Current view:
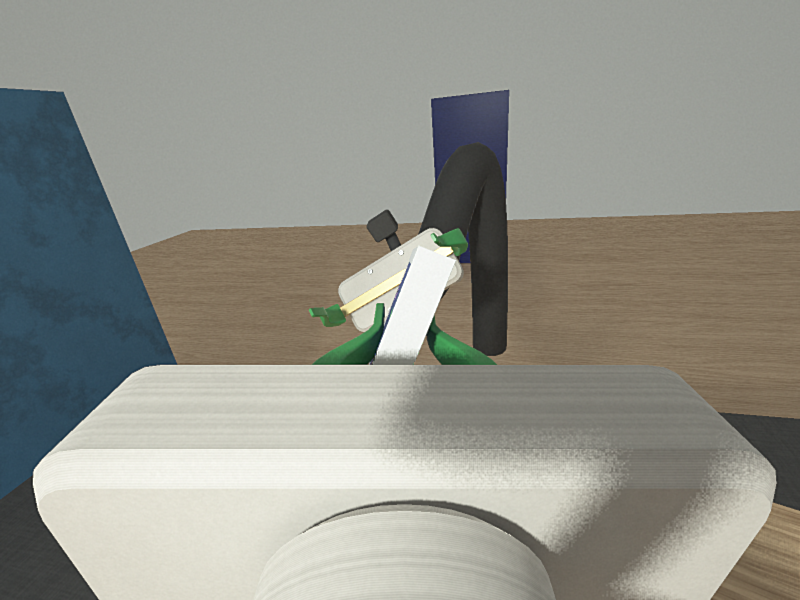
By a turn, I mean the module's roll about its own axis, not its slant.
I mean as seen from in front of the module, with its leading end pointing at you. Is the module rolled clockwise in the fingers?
no

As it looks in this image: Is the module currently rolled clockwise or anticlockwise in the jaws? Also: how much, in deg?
21 degrees clockwise

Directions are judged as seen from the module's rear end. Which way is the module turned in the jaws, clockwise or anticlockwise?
clockwise
